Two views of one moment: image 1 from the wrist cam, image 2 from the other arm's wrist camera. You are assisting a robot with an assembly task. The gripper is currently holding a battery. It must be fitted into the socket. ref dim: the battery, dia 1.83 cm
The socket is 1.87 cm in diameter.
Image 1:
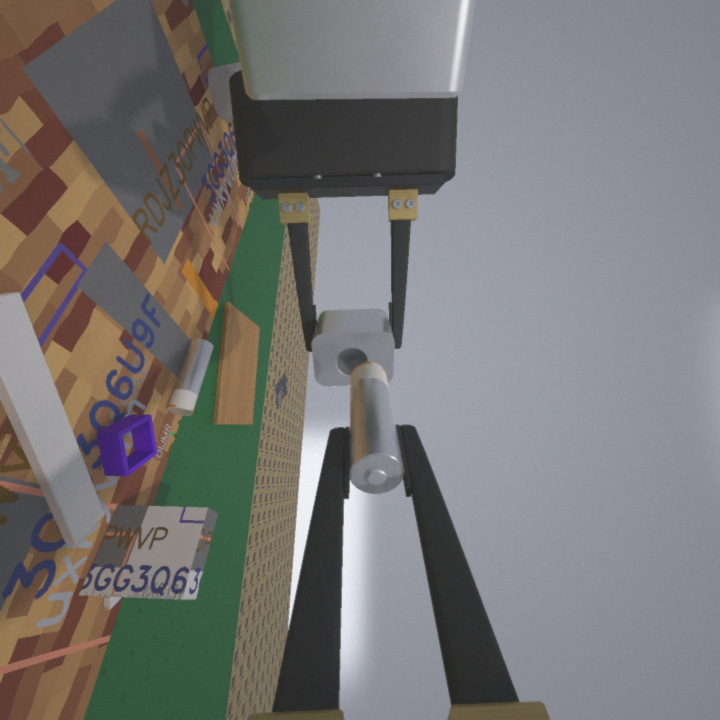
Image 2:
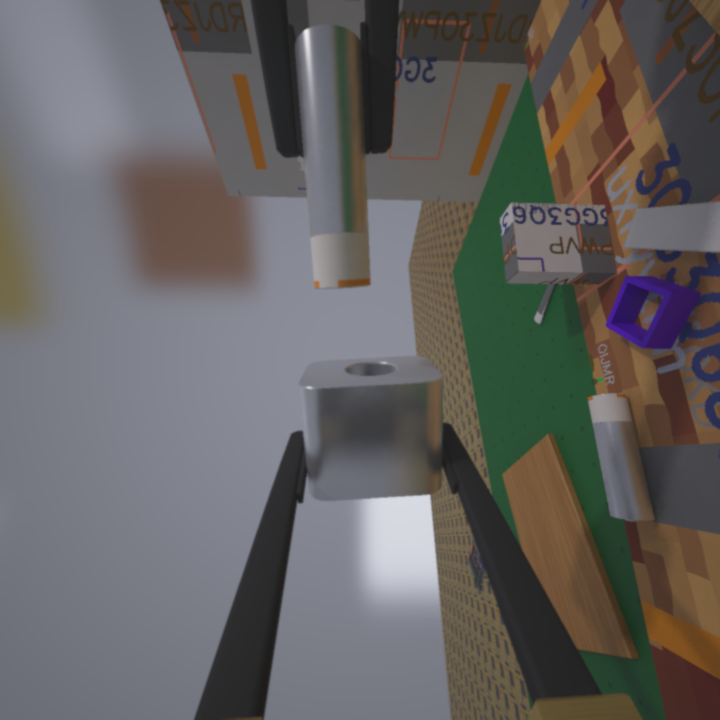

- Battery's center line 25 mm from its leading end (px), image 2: (337, 204)
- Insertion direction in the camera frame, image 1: [-0.02, -0.46, 0.89]
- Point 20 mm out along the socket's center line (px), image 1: (352, 380)
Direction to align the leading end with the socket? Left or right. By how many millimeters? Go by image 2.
Right, 8 mm
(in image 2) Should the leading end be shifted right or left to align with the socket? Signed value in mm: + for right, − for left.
8
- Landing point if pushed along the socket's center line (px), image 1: (366, 351)
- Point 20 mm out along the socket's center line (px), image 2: (368, 313)
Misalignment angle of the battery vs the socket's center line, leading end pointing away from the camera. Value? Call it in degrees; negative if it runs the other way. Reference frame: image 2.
1
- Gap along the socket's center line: 30 mm
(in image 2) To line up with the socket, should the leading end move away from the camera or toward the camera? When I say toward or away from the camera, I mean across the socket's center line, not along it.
Away
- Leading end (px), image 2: (342, 287)
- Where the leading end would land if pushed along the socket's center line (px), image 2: (348, 374)
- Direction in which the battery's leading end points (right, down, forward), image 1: [-0.02, -0.45, 0.89]
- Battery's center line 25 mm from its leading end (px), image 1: (370, 405)
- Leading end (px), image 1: (368, 377)
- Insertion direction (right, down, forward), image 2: [0.05, 0.97, 0.24]
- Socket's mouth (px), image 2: (371, 368)
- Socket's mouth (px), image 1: (352, 362)
